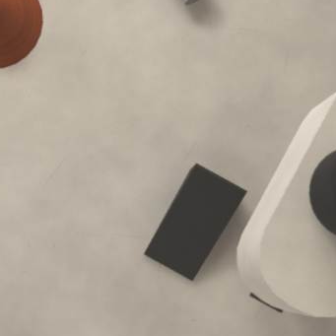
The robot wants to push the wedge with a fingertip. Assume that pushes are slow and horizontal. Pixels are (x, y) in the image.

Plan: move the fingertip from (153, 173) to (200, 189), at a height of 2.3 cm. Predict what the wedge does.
It slides, and turns clockwise by about 15° (seen from above).

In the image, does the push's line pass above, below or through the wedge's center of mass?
Above it

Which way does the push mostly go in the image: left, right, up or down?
right
